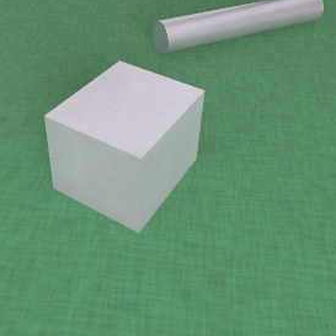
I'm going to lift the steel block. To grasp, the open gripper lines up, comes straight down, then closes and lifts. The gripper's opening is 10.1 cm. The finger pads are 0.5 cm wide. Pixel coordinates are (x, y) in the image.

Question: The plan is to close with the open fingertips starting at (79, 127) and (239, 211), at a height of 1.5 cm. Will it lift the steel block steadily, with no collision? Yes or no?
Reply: Yes
